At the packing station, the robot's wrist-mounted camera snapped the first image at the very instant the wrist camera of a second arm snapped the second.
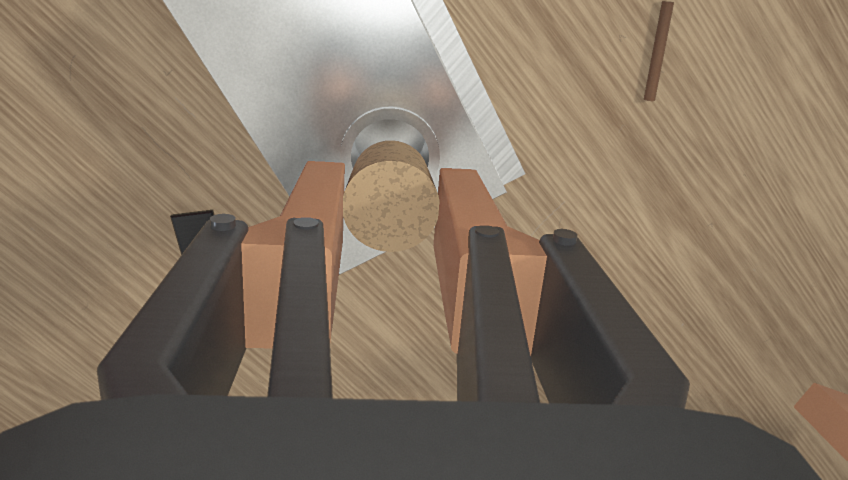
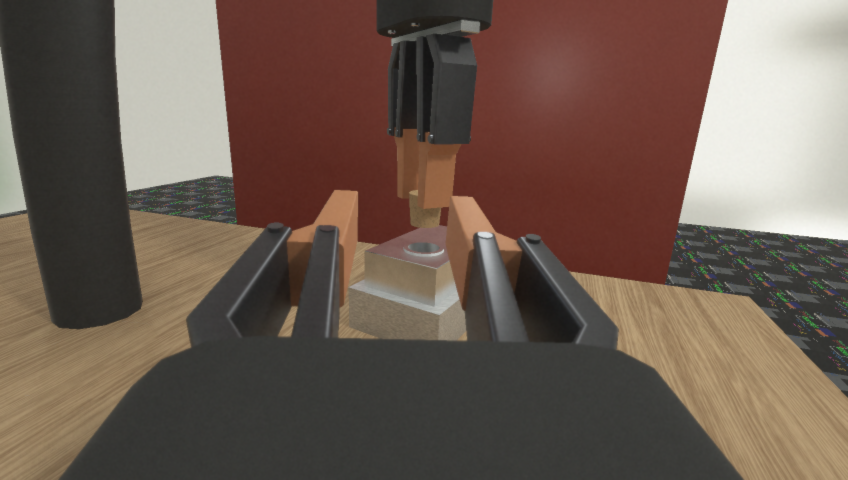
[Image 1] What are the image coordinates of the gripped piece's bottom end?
[390, 176]

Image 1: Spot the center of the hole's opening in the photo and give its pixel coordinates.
[390, 157]

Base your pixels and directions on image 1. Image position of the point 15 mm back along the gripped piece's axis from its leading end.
[390, 195]

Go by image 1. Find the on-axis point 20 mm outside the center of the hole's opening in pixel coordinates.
[390, 179]

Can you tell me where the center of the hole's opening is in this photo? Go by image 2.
[423, 247]

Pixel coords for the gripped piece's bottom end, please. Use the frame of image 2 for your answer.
[424, 224]

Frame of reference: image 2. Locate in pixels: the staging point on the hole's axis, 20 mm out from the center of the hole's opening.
[424, 221]

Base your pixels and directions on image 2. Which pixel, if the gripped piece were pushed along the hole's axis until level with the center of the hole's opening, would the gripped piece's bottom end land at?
[423, 247]

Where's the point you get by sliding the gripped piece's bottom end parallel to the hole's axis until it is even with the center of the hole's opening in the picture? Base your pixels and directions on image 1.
[390, 157]

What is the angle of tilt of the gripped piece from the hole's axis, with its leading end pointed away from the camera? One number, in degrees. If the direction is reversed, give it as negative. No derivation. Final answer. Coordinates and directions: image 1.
0
